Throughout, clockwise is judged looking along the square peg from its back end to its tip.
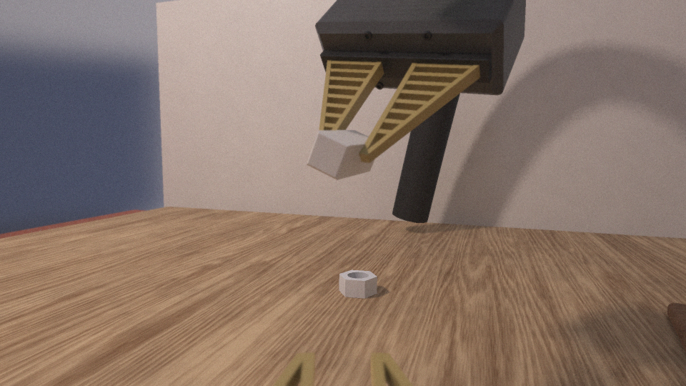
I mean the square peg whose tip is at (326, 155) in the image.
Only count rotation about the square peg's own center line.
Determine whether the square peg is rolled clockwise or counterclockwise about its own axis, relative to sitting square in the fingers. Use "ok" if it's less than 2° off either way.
Counterclockwise
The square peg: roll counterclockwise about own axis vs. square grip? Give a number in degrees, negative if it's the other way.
17
